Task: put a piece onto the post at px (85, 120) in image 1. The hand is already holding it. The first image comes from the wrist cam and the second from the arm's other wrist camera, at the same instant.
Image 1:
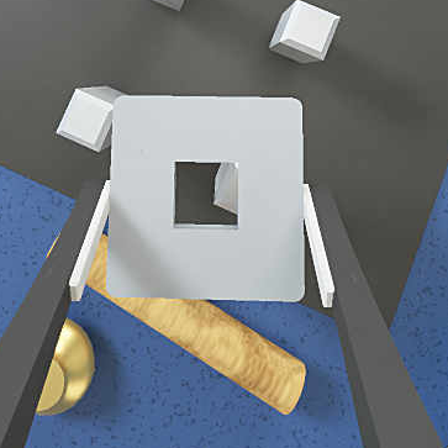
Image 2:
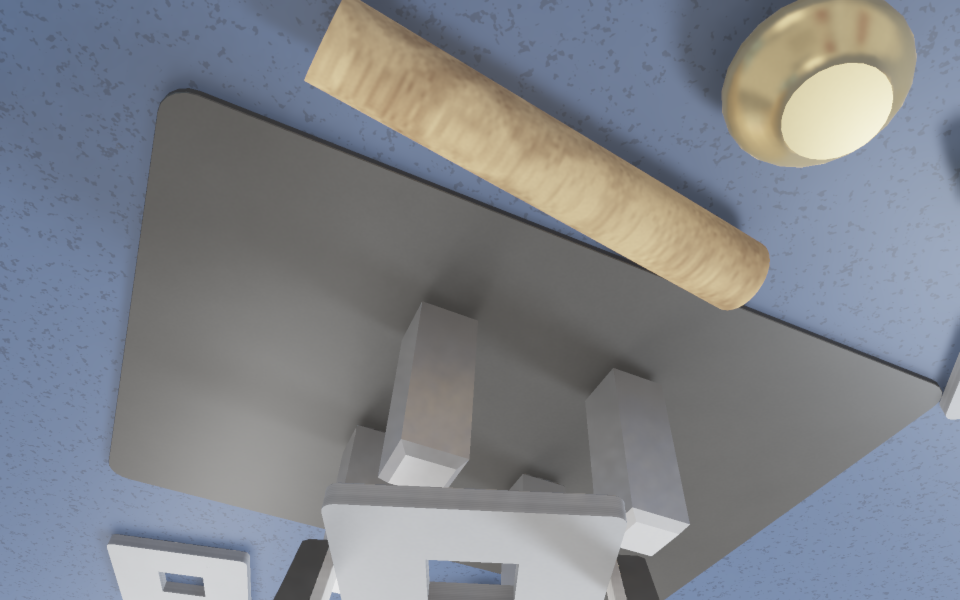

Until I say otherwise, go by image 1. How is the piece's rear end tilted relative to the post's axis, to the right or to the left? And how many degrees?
0.3° left

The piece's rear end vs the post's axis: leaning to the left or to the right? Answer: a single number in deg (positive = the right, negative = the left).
-0.3

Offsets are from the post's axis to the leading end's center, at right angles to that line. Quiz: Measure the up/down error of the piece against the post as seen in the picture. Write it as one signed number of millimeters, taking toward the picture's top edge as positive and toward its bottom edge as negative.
-18 mm

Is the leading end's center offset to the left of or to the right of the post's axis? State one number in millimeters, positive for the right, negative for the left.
39

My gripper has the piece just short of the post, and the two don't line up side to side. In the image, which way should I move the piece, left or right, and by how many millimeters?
Left, 39 mm

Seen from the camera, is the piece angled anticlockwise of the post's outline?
Yes

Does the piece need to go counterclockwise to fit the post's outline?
No
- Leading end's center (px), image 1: (206, 191)
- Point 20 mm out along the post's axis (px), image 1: (66, 127)
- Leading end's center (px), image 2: (472, 562)
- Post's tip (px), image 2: (644, 539)
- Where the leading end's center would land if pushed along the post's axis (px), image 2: (476, 488)
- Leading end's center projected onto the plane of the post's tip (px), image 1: (208, 179)
